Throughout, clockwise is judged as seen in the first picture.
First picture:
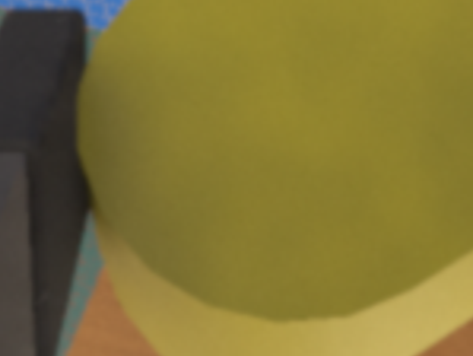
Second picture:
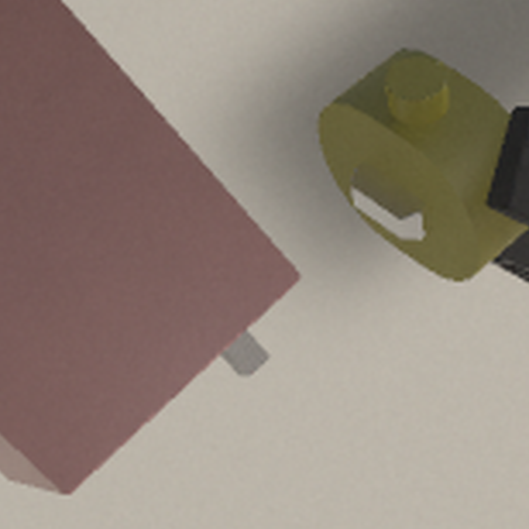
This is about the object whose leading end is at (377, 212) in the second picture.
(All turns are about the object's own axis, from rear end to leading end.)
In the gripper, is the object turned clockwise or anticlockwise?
anticlockwise
